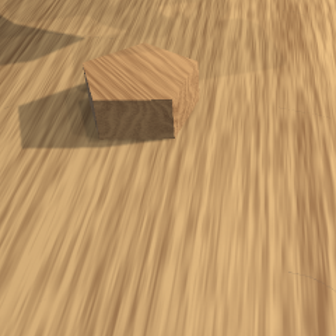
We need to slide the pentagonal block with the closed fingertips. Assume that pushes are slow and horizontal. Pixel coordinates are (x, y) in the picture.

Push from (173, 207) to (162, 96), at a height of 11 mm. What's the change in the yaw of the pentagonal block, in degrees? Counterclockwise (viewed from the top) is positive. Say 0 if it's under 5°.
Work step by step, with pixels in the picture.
In the picture, it goes mostly up.
The center of mass is at (140, 91). Projected to the push's height, it's at (139, 85).
The push's line passes right of the center of mass.
Pushing up, right of the center of mass, turns it counterclockwise.
Answer: 18
